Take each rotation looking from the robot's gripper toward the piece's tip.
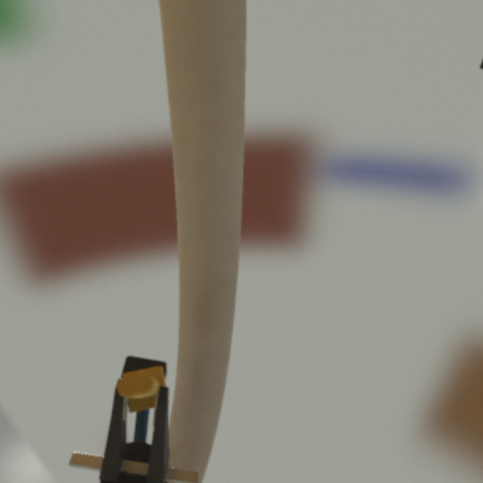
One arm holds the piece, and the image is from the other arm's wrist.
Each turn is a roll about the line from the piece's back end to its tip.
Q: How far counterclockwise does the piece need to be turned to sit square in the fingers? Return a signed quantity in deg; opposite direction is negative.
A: 22
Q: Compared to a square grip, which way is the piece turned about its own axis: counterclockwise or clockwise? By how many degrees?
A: Clockwise, 22°
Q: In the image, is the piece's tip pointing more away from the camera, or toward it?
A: Toward
